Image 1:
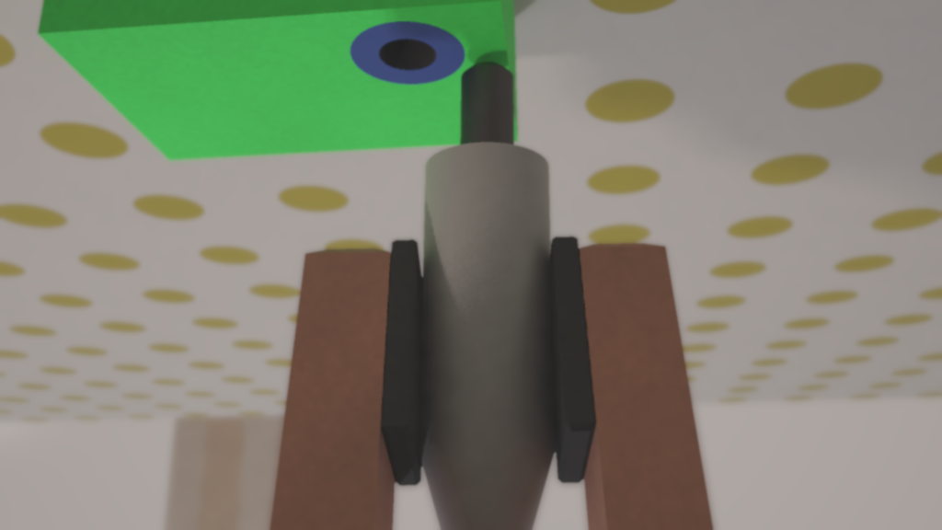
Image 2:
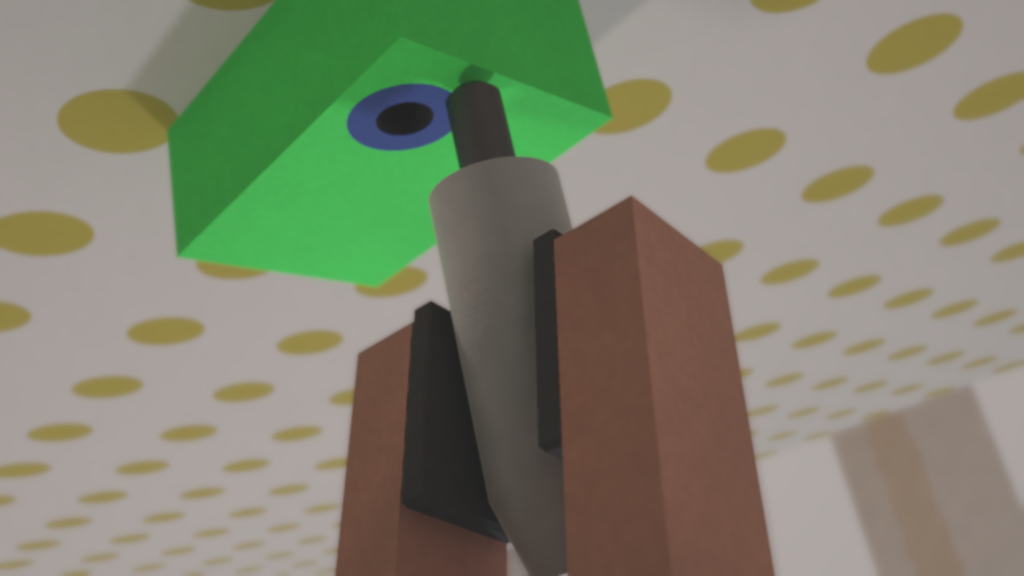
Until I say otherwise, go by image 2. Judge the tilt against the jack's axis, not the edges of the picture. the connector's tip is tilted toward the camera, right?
yes
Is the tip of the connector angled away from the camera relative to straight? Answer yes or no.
no
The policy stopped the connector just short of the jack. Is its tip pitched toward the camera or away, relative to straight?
Its tip is pitched toward the camera.
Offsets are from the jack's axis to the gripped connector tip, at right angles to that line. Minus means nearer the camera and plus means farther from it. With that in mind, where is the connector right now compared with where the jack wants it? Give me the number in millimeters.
-4 mm
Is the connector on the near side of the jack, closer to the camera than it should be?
Yes
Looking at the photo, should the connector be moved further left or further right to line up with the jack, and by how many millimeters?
Further left, 7 mm
